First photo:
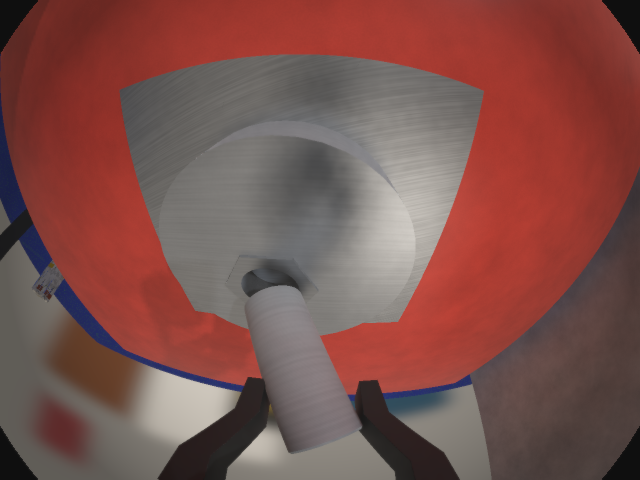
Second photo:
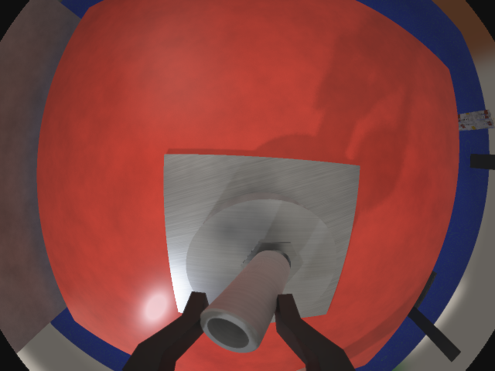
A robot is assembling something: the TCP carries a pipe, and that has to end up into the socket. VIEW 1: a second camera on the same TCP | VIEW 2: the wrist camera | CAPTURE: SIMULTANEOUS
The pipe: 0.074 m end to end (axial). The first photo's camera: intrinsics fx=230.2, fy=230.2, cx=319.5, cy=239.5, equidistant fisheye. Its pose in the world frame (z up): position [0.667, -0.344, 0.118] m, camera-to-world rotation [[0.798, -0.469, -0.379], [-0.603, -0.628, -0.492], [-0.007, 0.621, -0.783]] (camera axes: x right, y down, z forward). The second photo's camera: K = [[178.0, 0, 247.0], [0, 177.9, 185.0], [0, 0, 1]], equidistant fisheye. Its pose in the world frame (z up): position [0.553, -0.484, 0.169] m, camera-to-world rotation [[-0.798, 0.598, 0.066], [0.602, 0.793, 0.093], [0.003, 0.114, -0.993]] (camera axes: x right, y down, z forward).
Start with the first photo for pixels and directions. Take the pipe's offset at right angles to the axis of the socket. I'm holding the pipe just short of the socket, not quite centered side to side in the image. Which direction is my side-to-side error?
Rightward.
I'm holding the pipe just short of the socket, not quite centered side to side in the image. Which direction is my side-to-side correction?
Leftward.
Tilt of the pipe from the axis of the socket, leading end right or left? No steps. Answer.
Left
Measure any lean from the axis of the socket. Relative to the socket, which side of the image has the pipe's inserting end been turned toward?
Left
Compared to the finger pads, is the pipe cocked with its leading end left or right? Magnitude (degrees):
22° left
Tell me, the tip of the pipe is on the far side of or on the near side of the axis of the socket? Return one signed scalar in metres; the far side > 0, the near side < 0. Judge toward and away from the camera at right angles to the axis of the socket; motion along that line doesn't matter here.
0.003
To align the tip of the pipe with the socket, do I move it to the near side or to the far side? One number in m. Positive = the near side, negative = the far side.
0.003
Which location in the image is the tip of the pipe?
(273, 305)
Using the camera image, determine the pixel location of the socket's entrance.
(269, 289)
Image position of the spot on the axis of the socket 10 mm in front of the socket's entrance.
(267, 303)
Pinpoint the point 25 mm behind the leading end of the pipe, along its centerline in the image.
(287, 346)
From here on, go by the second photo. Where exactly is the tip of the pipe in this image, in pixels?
(270, 268)
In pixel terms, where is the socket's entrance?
(272, 266)
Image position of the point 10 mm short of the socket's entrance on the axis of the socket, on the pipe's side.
(273, 273)
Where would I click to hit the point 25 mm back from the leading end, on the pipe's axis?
(260, 284)
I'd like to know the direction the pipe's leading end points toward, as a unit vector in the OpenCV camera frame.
[0.37, -0.04, 0.93]
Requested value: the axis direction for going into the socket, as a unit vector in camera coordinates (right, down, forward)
[0.00, -0.11, 0.99]
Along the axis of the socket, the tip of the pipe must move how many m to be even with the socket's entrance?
0.008 m
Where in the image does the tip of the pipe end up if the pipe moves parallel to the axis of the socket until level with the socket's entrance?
(269, 263)
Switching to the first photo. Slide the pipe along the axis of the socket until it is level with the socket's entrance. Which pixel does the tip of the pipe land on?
(275, 293)
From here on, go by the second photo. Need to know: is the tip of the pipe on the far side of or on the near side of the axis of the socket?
Near side
